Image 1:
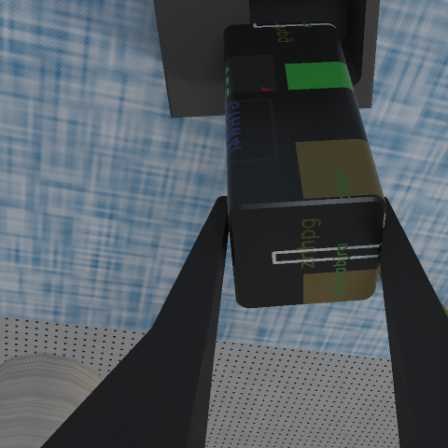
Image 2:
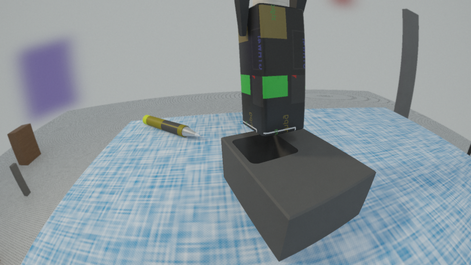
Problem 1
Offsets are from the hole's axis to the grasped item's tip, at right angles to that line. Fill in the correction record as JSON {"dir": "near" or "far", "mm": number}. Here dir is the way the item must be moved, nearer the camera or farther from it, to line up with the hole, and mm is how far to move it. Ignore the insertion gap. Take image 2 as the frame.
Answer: {"dir": "near", "mm": 10.8}
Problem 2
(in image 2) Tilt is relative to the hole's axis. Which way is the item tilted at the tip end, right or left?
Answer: Right
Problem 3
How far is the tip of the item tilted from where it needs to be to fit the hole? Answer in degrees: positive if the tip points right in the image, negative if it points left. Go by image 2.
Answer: +2°
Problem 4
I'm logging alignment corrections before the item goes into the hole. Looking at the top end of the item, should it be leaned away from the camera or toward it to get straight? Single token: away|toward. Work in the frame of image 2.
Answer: toward
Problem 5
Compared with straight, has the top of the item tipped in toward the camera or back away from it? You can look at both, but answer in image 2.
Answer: It has tipped 3 degrees back away from the camera.
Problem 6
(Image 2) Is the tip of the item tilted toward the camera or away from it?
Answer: toward
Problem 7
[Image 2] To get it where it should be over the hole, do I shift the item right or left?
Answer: left
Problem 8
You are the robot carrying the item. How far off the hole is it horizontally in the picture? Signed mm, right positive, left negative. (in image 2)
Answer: +5.8 mm
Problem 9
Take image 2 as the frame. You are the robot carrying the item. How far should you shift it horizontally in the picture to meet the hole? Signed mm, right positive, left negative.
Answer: -5.8 mm
